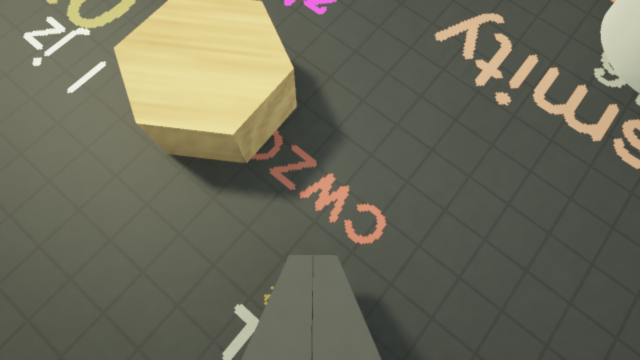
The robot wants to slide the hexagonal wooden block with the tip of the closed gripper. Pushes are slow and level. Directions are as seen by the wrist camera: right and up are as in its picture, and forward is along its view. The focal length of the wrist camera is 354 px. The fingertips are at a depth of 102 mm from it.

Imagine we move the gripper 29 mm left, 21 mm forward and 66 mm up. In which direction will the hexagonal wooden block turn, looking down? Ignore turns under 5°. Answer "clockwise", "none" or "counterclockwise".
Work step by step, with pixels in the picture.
The push goes from (312, 272) to (230, 68).
In the picture, it goes mostly up.
The center of mass is at (213, 79).
The push's line passes right of the center of mass.
Pushing up, right of the center of mass, turns it counterclockwise.
Answer: counterclockwise

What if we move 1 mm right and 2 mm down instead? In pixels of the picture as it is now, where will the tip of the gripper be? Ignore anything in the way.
(317, 280)

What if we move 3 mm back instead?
(312, 275)

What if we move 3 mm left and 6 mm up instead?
(302, 250)

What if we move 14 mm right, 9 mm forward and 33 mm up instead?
(358, 161)
